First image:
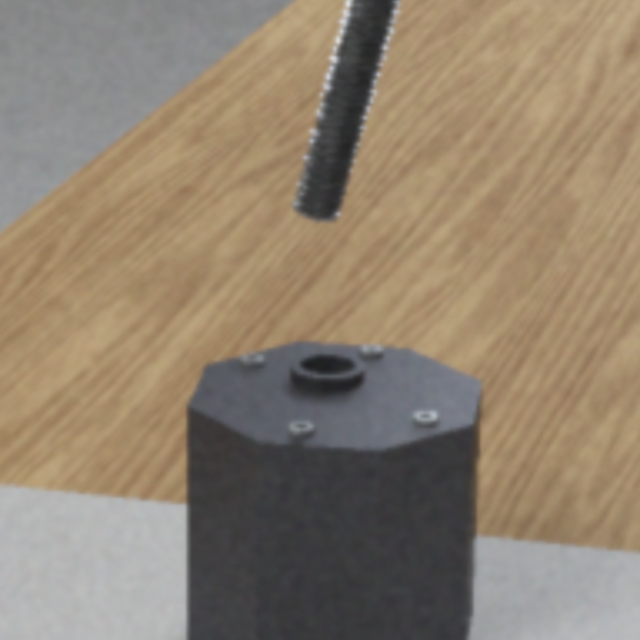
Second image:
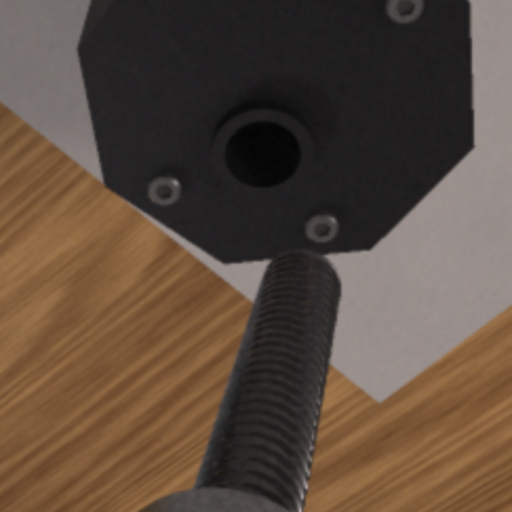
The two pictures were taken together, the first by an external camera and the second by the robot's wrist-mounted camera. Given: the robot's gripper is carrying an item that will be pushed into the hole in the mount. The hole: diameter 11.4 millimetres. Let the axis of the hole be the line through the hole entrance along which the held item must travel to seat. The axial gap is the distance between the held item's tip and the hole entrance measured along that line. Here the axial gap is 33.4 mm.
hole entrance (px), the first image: (327, 364)
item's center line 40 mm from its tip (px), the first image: (366, 29)

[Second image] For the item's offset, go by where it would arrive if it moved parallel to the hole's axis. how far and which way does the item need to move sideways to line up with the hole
4.1 mm left

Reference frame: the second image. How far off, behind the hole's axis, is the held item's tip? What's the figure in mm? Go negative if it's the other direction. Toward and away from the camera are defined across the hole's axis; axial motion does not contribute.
-0.1
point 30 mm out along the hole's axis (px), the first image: (331, 225)

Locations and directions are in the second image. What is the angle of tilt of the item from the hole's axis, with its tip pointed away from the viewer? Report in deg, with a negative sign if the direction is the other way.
11

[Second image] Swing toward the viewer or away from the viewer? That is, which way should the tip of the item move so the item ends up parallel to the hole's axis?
toward
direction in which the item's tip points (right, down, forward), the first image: [-0.29, 0.88, 0.39]
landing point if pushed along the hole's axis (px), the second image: (290, 152)
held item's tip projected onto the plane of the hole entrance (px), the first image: (311, 368)
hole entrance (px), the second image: (262, 155)
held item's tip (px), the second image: (302, 283)
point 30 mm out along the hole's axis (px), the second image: (268, 269)
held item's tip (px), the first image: (314, 212)

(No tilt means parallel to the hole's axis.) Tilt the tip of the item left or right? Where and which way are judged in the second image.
Left

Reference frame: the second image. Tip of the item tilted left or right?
Right
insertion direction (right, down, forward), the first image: [-0.06, 0.93, 0.35]

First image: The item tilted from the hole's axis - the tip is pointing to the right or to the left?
left

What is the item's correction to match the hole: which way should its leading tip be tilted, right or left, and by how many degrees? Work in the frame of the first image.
Right, 13 degrees
